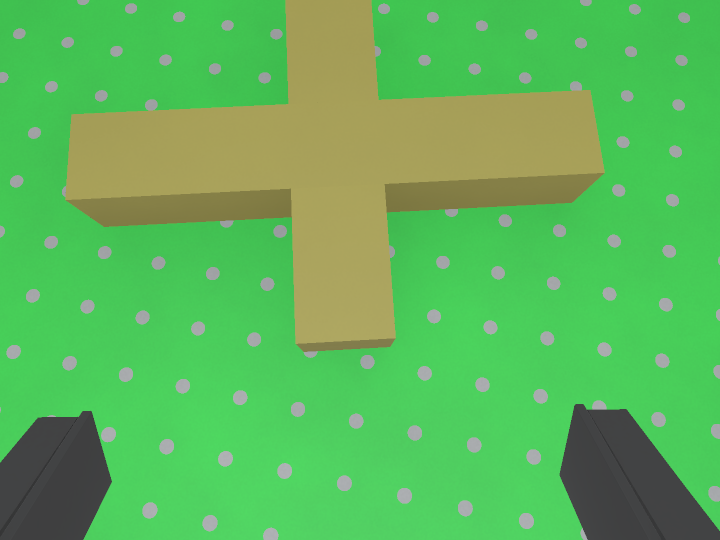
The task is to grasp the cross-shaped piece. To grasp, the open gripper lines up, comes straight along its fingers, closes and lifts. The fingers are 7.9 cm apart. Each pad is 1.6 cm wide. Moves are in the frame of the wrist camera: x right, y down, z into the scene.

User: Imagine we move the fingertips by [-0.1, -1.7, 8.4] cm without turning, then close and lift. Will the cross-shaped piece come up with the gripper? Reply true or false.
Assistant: true

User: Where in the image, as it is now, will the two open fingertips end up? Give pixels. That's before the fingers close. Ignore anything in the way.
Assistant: [220, 308] and [464, 306]

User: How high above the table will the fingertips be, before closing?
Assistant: 1.2 cm

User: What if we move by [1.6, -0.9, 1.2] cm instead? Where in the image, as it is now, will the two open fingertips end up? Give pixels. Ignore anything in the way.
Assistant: [216, 381] and [624, 376]

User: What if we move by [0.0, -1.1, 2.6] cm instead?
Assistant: [158, 357] and [521, 353]

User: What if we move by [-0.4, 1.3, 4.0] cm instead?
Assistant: [165, 448] and [488, 443]

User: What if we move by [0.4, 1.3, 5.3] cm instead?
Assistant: [212, 429] and [506, 425]
